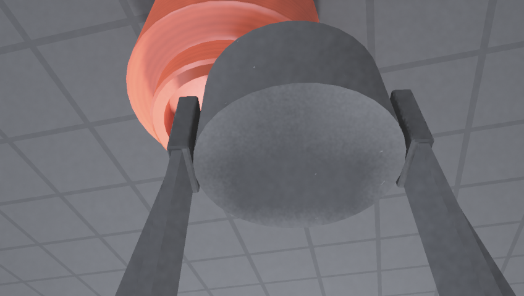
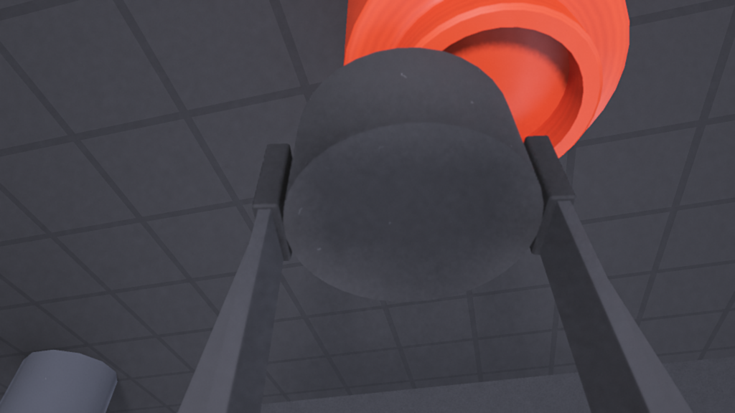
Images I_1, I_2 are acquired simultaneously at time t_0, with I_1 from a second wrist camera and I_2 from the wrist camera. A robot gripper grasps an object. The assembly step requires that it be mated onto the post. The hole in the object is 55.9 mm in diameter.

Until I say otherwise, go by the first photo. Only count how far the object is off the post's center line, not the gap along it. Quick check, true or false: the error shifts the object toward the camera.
True
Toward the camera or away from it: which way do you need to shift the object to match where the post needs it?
Away
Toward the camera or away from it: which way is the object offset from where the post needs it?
Toward
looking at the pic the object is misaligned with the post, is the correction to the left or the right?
to the left
